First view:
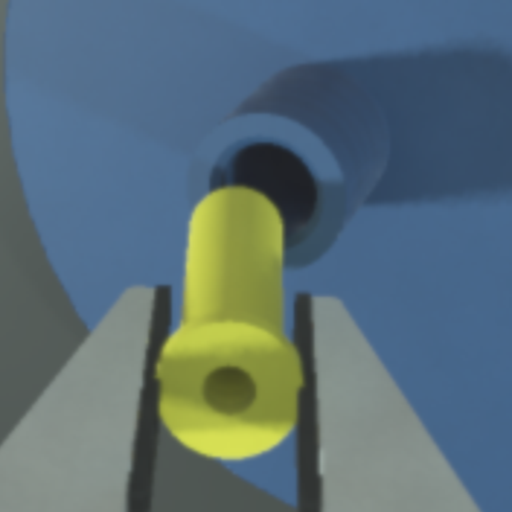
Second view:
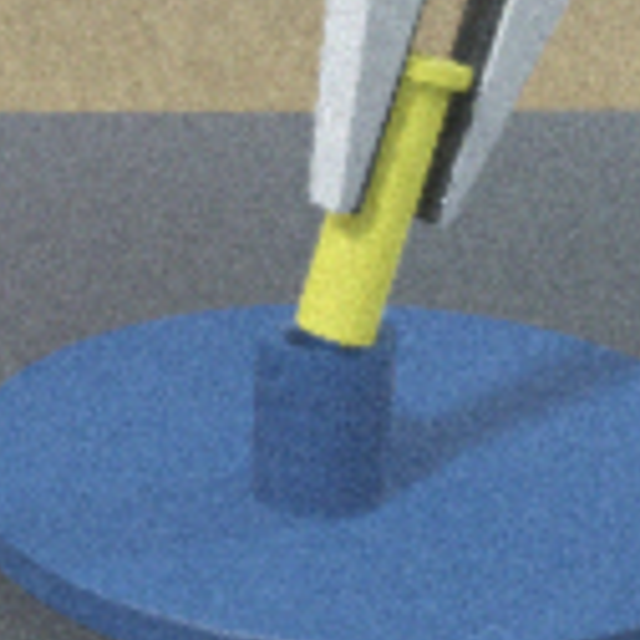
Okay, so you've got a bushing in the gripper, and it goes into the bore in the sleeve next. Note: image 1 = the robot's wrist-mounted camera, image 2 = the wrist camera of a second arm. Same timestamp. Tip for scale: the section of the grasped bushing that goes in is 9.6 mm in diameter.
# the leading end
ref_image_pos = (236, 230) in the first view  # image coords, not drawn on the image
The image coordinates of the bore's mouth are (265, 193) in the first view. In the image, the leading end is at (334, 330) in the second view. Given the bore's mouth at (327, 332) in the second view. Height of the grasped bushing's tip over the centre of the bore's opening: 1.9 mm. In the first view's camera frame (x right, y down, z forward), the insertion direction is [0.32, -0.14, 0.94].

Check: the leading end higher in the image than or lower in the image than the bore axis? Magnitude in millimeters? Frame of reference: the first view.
3.6 mm lower
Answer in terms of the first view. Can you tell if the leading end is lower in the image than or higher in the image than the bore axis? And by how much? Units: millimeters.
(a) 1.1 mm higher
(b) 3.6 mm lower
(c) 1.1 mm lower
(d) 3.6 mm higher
b
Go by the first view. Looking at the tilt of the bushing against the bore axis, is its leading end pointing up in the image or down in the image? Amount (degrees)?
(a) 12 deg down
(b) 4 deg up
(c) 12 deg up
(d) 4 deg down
b
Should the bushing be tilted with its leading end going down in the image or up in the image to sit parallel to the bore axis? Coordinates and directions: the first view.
down
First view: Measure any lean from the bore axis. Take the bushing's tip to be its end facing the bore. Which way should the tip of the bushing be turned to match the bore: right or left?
Right
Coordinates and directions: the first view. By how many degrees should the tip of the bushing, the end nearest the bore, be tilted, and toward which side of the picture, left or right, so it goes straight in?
16° to the right
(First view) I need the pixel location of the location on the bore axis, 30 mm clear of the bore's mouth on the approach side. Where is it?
(174, 297)
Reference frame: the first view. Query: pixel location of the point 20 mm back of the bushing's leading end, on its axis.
(232, 317)
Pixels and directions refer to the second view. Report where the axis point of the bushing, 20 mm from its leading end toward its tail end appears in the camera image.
(383, 170)
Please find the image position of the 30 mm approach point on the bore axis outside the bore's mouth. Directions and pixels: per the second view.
(340, 91)
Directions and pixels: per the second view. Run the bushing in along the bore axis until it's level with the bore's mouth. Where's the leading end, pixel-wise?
(333, 345)
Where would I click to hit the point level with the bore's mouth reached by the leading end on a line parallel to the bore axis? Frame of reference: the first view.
(241, 224)
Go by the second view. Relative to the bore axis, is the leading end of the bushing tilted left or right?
left
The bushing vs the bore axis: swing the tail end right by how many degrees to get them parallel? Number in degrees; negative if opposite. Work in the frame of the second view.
-14
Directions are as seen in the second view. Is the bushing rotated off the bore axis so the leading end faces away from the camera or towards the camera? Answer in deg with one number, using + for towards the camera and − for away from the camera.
9
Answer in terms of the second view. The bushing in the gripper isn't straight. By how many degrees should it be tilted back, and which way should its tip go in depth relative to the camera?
9°, tip away from the camera
